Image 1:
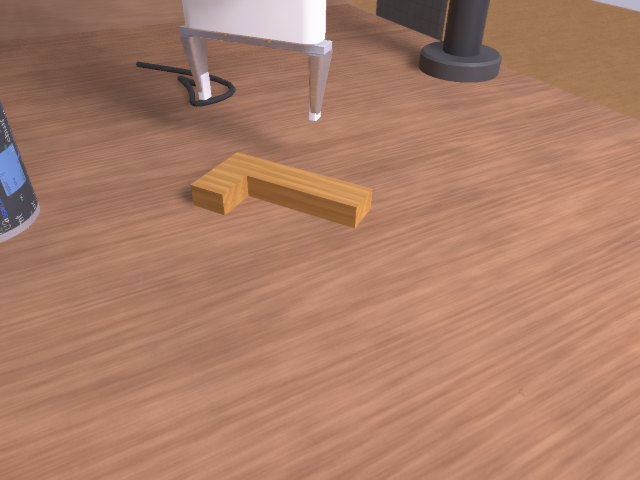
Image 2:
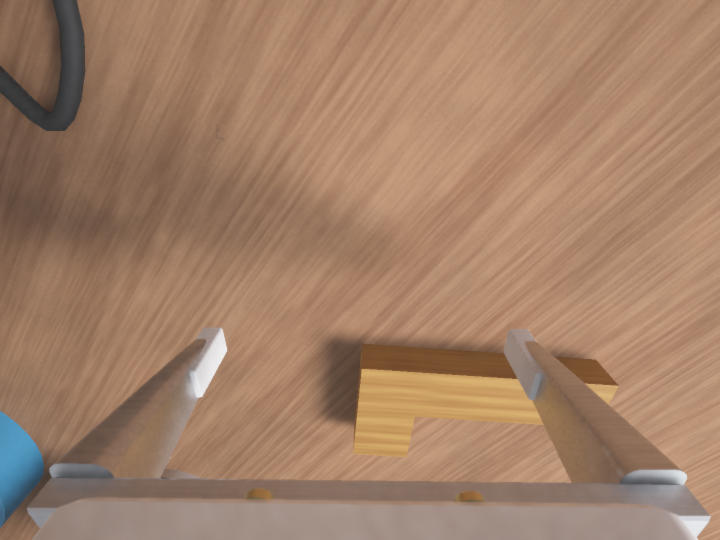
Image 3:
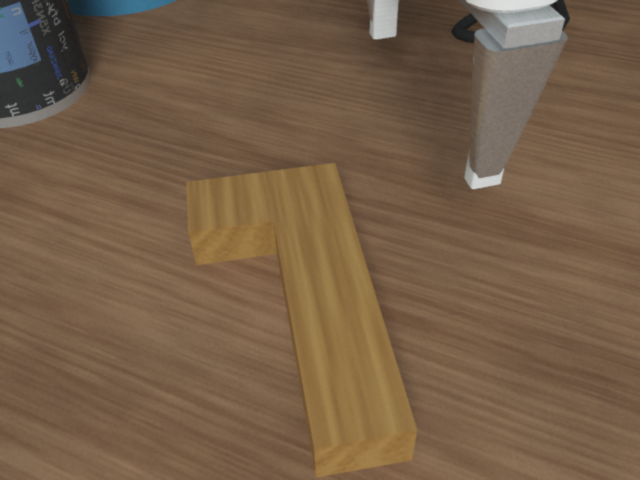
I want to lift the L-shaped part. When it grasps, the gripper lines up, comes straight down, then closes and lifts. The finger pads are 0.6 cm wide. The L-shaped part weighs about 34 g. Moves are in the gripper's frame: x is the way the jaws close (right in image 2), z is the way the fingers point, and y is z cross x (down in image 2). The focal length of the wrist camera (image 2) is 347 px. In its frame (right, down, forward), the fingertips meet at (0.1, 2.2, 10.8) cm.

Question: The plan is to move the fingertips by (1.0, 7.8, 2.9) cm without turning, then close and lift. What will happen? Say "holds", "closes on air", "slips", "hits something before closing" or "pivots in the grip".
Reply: holds
